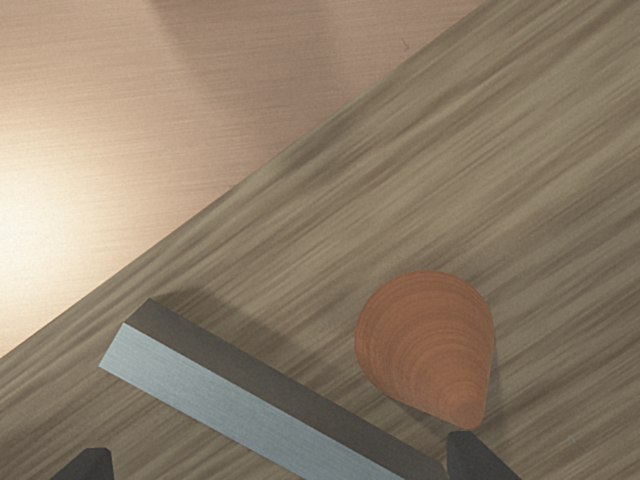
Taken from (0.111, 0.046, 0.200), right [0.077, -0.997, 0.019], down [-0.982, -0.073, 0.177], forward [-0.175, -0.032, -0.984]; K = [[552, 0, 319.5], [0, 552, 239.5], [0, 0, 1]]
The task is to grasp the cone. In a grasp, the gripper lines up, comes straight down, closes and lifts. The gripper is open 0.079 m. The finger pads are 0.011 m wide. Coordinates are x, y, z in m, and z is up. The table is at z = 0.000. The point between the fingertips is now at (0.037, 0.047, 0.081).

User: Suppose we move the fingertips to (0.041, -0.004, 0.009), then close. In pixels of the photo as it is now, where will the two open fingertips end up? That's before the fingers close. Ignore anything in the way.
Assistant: (323, 351) and (538, 341)

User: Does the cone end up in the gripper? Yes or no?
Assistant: Yes

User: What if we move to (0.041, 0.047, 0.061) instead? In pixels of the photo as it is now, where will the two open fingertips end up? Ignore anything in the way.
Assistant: (138, 408) and (430, 395)

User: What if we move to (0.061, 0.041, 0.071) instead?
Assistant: (152, 355) and (471, 341)

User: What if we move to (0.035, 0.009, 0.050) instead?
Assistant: (280, 419) and (547, 407)
